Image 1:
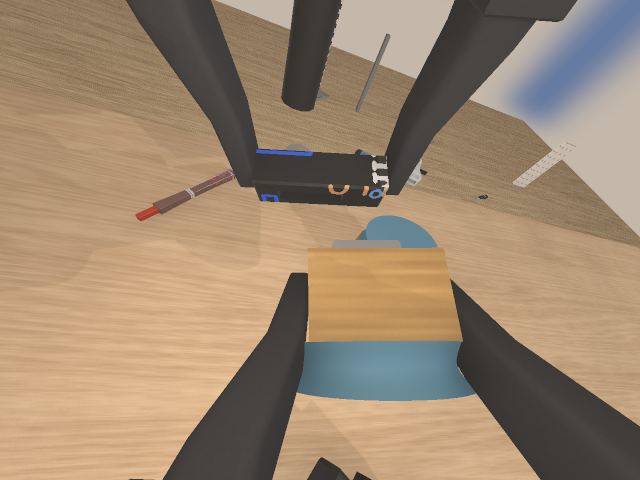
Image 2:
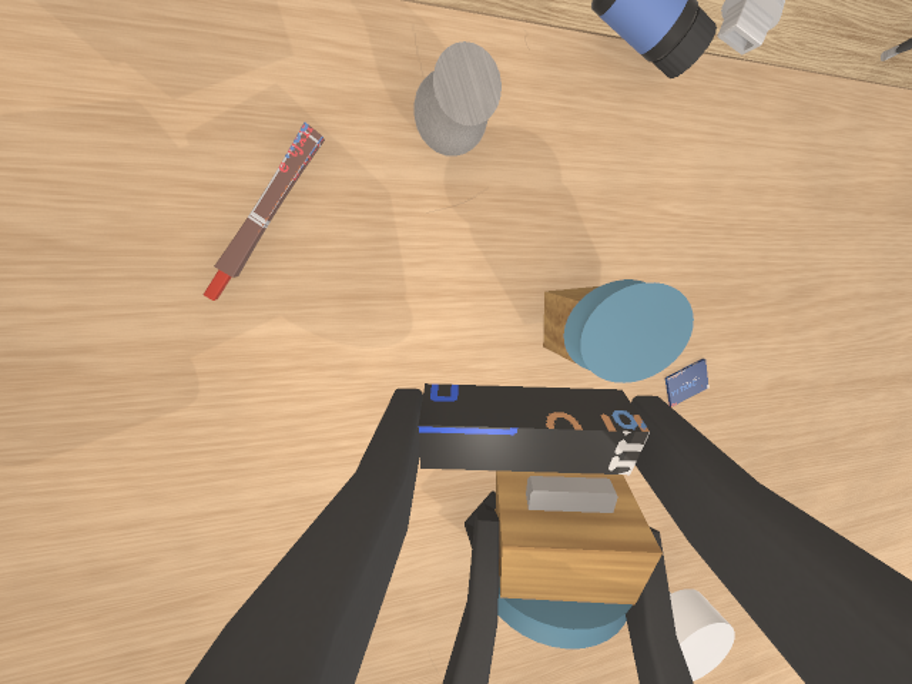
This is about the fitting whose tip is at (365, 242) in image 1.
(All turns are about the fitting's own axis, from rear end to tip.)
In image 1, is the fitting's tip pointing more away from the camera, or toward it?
away
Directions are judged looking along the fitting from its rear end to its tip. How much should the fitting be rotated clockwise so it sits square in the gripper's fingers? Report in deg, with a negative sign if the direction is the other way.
0
